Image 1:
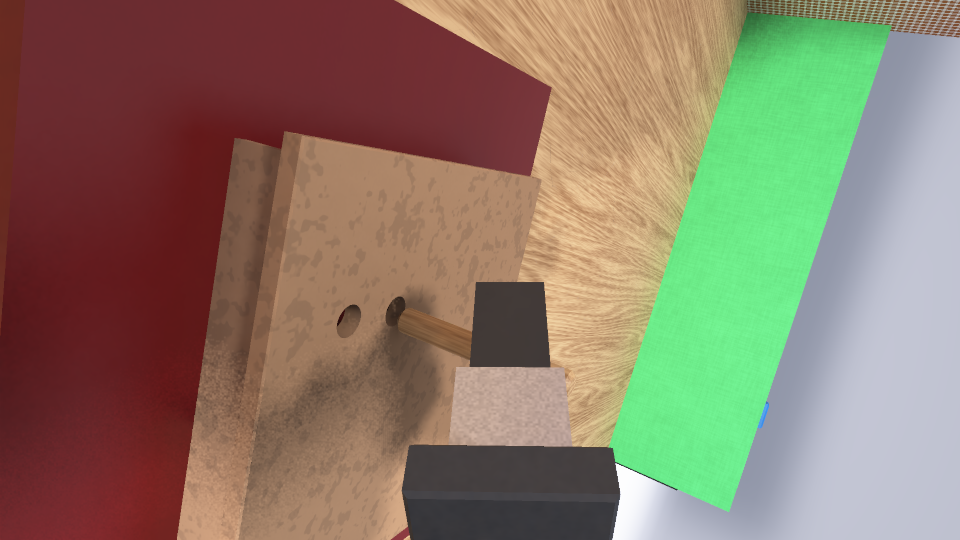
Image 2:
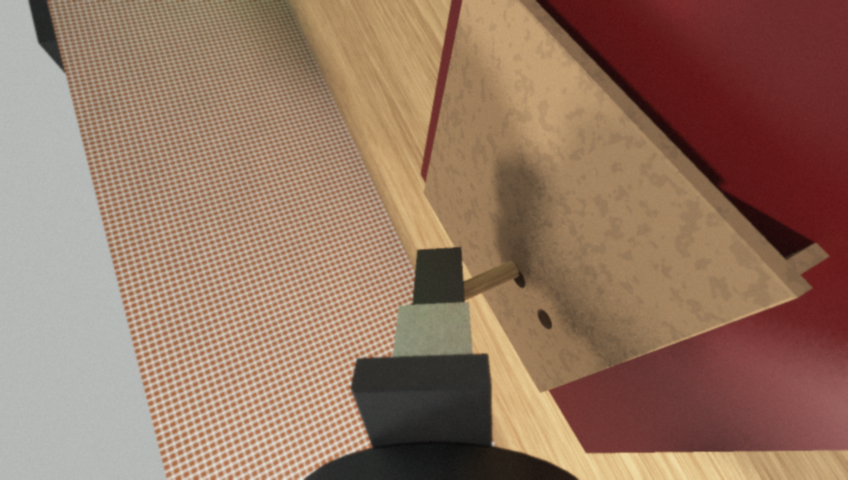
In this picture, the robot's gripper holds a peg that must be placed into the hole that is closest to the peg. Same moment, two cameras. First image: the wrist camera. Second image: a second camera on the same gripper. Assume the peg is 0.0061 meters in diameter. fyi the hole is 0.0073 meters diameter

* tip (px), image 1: (402, 318)
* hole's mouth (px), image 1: (395, 311)
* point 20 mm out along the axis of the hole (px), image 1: (469, 340)
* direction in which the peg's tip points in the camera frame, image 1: [-0.85, -0.28, 0.44]
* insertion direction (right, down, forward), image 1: [-0.85, -0.28, 0.44]
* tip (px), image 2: (515, 268)
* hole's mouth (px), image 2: (518, 278)
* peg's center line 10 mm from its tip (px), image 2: (491, 278)
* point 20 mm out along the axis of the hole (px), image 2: (470, 300)
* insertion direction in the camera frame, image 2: [0.89, -0.34, 0.31]
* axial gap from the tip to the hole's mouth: 0.2 mm
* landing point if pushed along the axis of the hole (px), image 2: (515, 267)
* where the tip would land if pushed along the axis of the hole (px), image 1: (402, 318)
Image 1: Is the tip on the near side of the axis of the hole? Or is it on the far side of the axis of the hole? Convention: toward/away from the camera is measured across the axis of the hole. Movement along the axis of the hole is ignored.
far side
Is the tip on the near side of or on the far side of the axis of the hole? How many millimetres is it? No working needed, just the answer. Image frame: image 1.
far side, 3.9 mm
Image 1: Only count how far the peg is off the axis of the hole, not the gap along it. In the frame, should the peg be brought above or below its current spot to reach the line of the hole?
Above
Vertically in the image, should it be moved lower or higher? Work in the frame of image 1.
Higher
